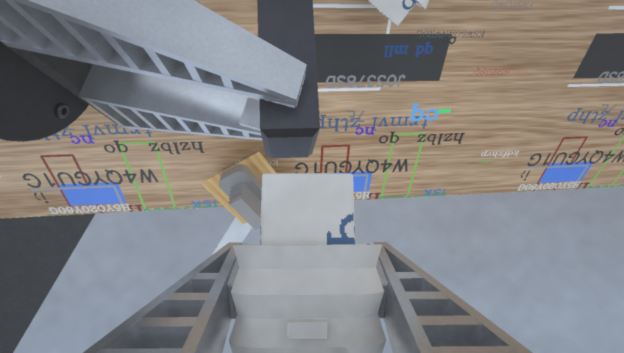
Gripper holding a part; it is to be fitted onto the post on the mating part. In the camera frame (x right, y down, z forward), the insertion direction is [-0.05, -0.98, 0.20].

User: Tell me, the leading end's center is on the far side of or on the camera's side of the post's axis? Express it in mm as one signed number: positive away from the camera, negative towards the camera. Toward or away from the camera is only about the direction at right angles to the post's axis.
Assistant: -0.5

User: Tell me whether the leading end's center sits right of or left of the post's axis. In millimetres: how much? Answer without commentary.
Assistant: 4.6 mm right

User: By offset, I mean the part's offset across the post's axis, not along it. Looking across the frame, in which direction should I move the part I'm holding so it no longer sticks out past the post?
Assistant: To the left.

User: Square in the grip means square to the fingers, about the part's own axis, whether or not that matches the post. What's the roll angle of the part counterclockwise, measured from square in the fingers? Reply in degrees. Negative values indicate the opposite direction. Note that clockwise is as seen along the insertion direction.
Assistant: 0.0

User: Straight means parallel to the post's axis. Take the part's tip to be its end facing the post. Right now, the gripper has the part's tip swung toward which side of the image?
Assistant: Right

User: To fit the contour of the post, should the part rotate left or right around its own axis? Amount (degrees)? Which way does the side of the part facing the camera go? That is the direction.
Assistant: 3.9 deg right

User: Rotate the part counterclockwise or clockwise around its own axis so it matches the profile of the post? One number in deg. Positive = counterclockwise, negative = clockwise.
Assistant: -3.9

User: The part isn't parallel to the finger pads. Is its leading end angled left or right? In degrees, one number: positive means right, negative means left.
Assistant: 0.0
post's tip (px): (289, 148)
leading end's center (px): (307, 184)
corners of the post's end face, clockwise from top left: (267, 137), (313, 136), (307, 157), (270, 158)
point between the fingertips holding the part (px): (307, 257)
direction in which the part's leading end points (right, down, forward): [0.00, -0.98, 0.20]

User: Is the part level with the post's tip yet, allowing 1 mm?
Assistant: no
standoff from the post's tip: 10.7 mm
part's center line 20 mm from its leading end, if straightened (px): (311, 258)
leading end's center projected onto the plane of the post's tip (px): (305, 147)
